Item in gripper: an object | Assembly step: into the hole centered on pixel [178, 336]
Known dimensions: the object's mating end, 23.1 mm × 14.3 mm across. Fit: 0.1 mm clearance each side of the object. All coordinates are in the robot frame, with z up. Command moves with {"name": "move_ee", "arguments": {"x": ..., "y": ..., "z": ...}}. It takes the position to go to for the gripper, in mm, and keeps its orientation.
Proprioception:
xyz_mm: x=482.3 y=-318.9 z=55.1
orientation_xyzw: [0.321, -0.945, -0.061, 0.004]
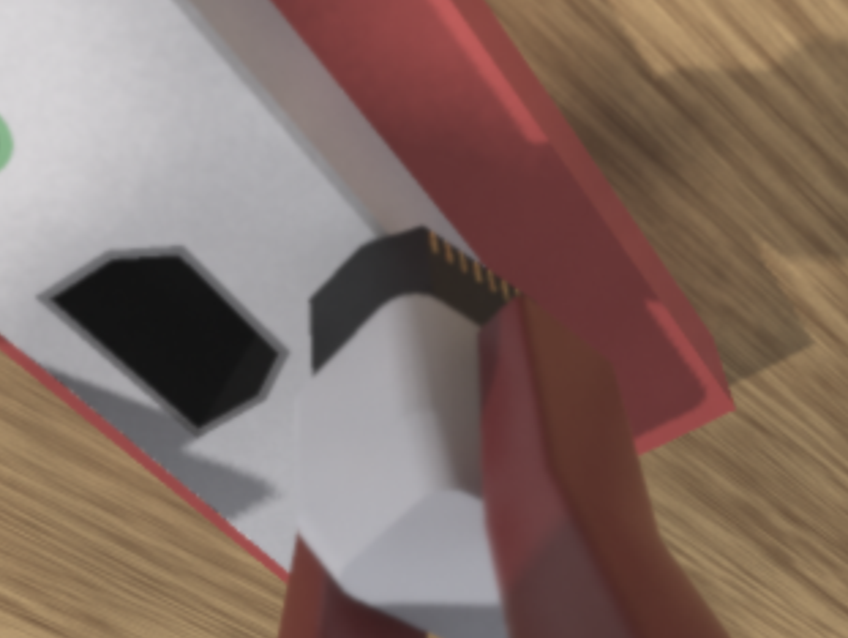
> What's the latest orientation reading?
[0.321, -0.945, -0.061, 0.004]
